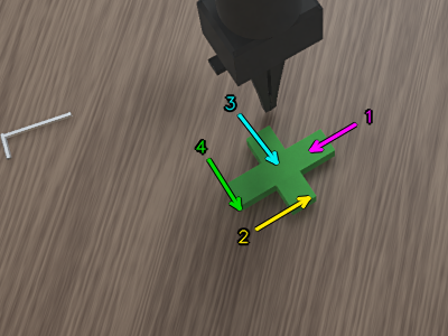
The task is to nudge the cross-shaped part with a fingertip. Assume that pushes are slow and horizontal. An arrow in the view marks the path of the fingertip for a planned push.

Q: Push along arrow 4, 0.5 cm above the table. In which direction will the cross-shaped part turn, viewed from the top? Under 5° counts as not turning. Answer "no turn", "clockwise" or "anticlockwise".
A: anticlockwise
